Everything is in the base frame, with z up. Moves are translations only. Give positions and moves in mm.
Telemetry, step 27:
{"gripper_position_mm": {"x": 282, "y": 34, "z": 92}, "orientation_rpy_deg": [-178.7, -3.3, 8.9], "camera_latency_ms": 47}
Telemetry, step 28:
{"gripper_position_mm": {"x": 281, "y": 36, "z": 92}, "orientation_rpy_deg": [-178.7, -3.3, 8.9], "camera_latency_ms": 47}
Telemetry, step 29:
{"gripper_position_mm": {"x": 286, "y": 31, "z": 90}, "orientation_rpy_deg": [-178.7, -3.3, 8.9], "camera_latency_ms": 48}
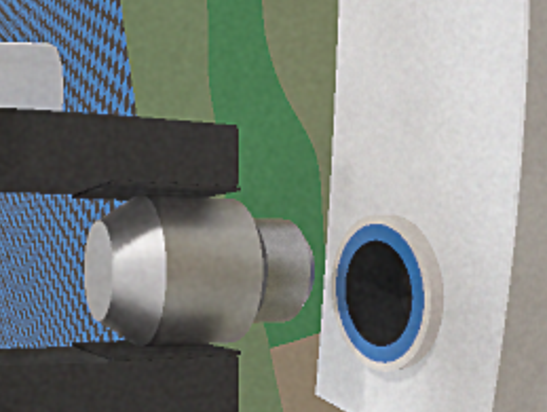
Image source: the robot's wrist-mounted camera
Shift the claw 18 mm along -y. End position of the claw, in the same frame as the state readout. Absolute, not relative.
{"x": 286, "y": 13, "z": 90}
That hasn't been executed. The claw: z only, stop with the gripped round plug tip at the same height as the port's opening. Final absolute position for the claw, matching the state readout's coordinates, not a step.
{"x": 286, "y": 31, "z": 79}
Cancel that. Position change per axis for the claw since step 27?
{"x": 4, "y": -3, "z": -2}
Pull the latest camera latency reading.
48 ms
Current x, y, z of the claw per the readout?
{"x": 286, "y": 31, "z": 90}
